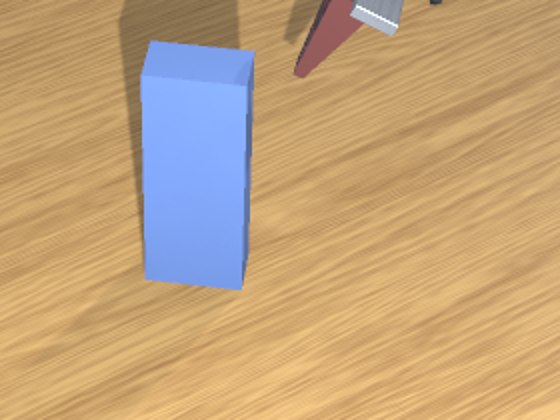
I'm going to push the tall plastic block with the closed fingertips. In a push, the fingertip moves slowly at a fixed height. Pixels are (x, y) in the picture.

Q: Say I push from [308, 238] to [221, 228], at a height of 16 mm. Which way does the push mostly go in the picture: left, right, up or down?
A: left

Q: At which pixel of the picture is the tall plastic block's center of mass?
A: [197, 170]

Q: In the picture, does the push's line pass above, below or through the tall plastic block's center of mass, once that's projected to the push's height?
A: Above it

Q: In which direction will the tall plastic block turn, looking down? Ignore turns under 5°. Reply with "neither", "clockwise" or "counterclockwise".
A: counterclockwise
